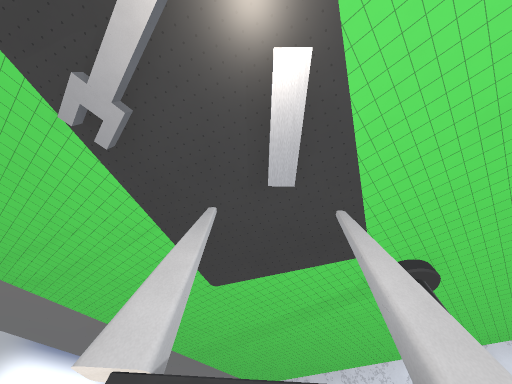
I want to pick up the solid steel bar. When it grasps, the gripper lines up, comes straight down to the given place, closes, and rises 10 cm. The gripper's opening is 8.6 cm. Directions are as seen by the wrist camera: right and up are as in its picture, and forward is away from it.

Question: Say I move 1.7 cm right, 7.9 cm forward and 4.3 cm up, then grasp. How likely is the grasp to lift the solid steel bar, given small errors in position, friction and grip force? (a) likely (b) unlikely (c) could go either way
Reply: c

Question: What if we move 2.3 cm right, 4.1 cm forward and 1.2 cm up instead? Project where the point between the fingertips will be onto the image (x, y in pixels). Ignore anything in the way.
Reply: (295, 193)

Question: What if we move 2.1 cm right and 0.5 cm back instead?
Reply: (305, 212)

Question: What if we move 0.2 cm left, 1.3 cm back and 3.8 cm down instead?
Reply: (275, 271)

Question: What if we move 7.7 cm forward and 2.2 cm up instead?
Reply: (268, 185)

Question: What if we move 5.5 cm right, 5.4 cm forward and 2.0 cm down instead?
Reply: (324, 225)

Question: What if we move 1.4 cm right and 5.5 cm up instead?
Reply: (295, 135)

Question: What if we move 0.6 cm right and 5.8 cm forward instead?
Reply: (275, 205)

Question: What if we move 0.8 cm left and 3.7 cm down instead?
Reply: (264, 262)
